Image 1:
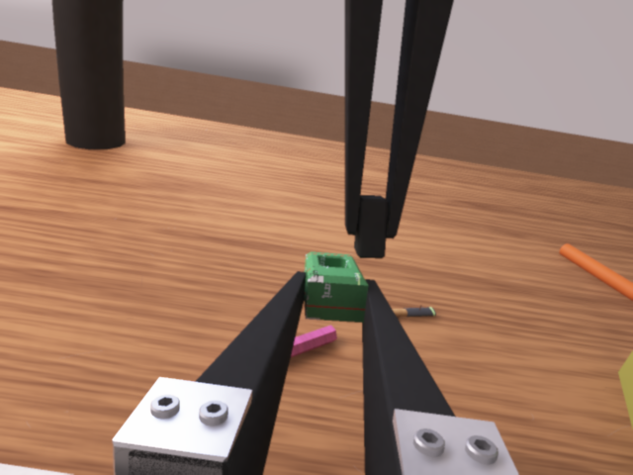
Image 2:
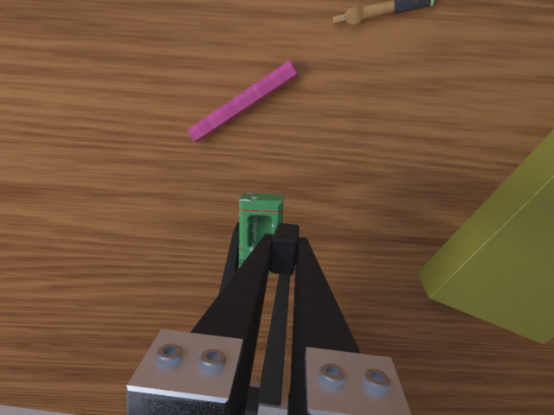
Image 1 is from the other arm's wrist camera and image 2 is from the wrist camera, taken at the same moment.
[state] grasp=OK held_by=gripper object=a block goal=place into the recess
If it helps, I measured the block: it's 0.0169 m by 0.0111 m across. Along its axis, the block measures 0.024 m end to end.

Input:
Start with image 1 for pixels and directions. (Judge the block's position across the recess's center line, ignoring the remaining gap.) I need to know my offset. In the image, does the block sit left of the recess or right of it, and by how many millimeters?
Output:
Right of it, 14 mm

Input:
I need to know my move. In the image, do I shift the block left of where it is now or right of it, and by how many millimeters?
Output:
Left of it, 14 mm

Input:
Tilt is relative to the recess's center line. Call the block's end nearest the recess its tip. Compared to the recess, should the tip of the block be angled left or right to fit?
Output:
Left.

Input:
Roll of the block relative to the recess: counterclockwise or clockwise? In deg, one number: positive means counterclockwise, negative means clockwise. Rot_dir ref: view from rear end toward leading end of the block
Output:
-2.2

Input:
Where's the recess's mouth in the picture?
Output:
[333, 261]

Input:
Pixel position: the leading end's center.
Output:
[368, 254]

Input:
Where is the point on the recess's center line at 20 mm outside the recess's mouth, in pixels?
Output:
[338, 214]

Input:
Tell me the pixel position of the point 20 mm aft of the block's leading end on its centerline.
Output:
[371, 206]

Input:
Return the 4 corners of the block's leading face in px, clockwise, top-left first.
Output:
[356, 249], [377, 250], [382, 258], [359, 258]

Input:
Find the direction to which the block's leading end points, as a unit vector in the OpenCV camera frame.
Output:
[-0.02, 0.98, 0.19]

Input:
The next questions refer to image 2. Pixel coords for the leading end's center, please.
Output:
[287, 239]

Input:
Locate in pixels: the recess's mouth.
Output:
[260, 232]

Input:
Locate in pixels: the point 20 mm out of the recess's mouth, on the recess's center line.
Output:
[255, 246]

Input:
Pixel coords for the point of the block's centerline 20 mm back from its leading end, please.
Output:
[283, 254]

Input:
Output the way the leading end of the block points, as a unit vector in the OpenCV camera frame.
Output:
[0.13, -0.26, 0.96]

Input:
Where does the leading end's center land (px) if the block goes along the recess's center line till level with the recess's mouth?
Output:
[287, 236]

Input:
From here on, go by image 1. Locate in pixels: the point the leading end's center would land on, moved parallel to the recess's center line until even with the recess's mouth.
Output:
[367, 264]
